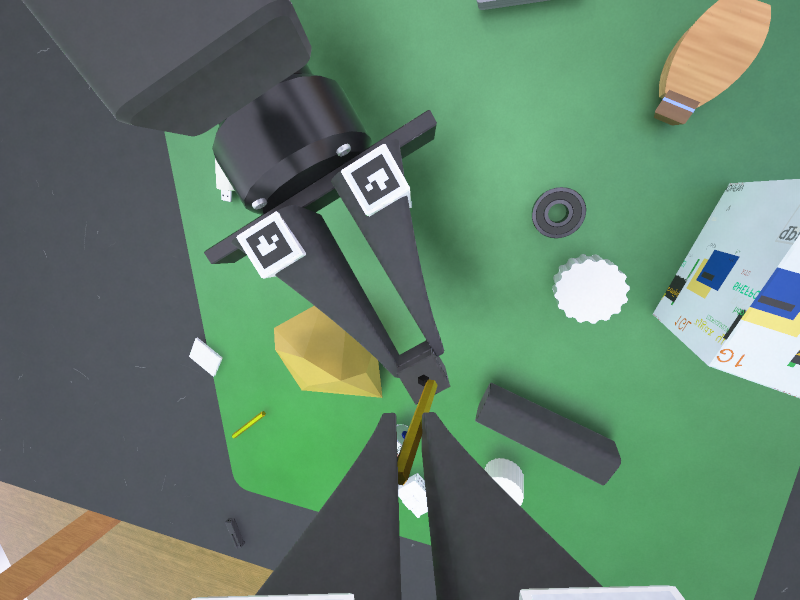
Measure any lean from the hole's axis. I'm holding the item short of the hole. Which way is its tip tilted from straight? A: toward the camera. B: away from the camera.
A

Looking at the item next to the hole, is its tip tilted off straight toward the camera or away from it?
Its tip is tilted off toward the camera.

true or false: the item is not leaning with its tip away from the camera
true

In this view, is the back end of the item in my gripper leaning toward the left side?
Yes

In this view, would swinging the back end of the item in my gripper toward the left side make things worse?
Yes

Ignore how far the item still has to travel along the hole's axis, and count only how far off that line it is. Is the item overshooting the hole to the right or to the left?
right
